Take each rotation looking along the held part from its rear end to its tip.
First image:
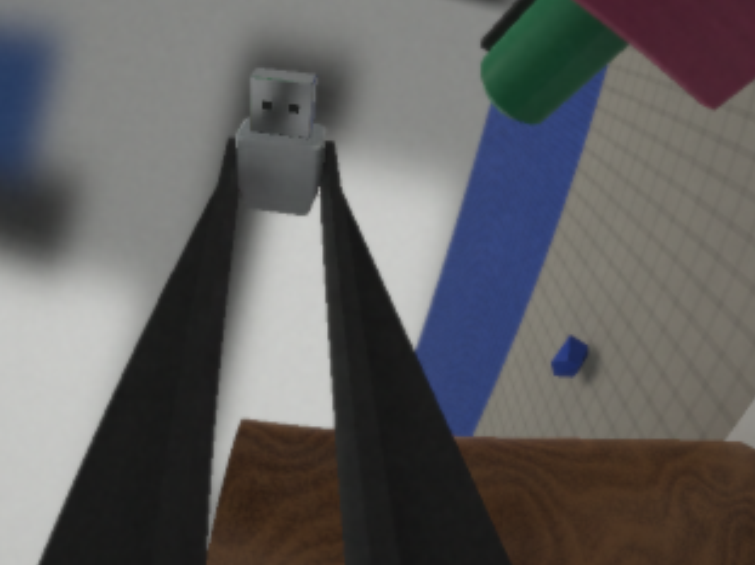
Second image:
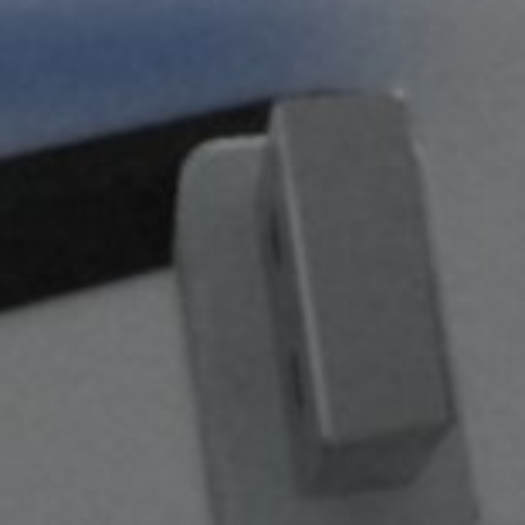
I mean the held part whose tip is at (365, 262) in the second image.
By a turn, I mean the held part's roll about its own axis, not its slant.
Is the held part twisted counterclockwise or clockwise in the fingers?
Counterclockwise
